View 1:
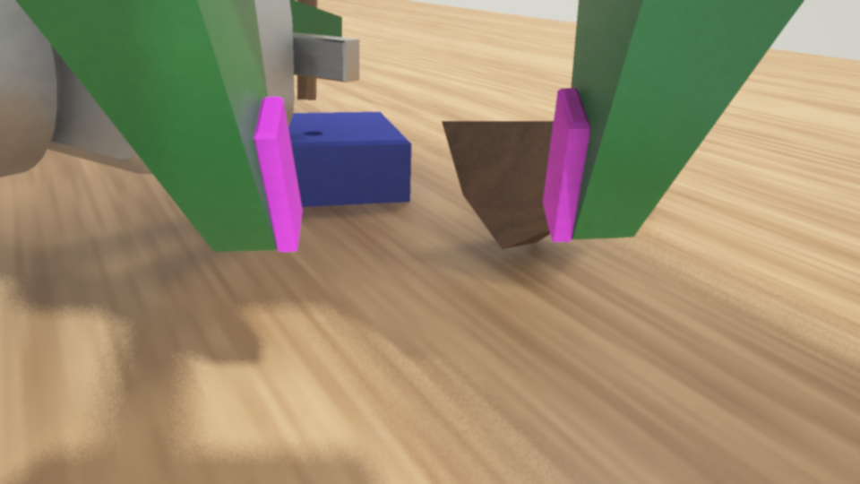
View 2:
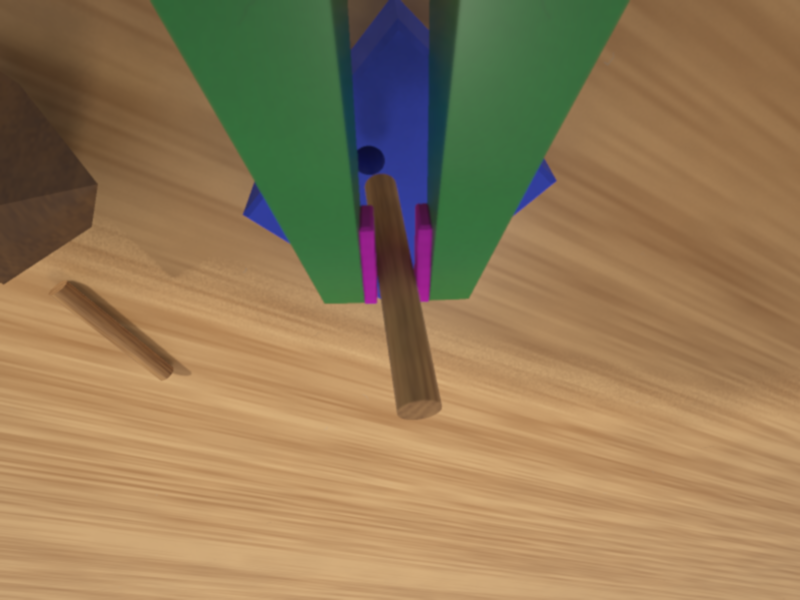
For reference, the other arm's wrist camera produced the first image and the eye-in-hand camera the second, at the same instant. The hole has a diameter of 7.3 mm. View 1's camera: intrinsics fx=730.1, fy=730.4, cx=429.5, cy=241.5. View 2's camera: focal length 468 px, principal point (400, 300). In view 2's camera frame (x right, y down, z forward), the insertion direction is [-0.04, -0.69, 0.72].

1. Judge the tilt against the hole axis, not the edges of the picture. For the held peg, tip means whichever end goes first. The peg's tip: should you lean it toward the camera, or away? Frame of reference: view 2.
away
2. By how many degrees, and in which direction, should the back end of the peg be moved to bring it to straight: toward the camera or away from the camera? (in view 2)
9°, toward the camera
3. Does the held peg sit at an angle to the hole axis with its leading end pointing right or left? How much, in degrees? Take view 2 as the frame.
left, 6°
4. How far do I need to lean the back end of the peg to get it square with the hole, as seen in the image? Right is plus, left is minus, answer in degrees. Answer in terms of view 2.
-6°
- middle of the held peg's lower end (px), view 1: (306, 100)
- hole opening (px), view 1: (312, 133)
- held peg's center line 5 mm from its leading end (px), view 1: (306, 85)
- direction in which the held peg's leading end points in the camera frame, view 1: [-0.04, 0.98, 0.18]
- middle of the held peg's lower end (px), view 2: (380, 186)
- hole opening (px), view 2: (369, 160)
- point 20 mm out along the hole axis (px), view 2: (368, 208)
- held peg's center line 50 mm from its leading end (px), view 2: (418, 404)
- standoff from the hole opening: 1.14 cm
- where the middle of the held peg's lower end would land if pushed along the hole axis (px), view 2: (379, 160)
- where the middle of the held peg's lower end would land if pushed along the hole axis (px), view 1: (307, 132)
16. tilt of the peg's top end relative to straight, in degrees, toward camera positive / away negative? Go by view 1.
-10°
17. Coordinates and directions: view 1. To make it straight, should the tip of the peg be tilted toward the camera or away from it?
The tip should be tilted 10° away from the camera.
